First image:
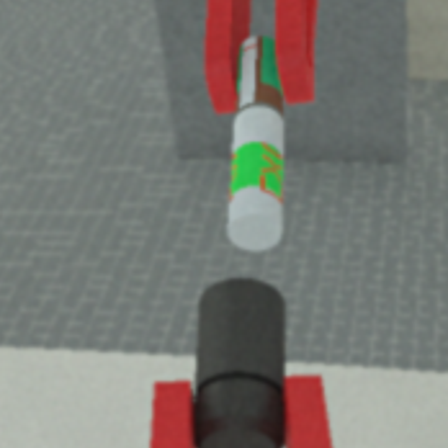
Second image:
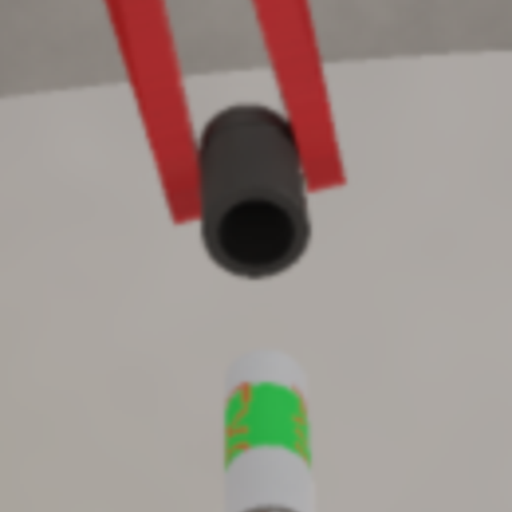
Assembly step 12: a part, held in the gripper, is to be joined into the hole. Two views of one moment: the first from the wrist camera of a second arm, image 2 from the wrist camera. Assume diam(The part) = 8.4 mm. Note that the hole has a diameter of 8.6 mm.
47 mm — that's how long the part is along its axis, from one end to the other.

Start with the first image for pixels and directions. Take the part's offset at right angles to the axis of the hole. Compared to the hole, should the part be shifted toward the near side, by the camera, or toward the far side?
Toward the near side, 7 mm.
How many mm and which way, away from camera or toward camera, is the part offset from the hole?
7 mm away from the camera.
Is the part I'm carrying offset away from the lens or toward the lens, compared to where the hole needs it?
It's offset away from the lens.
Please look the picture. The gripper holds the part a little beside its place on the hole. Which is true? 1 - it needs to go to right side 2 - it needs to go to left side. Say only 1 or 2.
2
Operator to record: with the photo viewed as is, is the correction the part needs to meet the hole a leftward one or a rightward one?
Leftward
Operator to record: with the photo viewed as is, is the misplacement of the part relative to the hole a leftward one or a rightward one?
Rightward
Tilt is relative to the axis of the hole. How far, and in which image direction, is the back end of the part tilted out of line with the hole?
2° to the right
